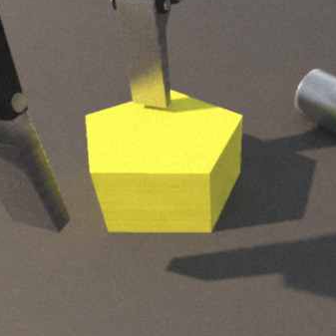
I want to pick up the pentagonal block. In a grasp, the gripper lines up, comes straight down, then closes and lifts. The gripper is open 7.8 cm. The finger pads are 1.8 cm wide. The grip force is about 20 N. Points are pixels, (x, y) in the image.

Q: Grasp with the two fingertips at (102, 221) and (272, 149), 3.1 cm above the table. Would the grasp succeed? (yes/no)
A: no
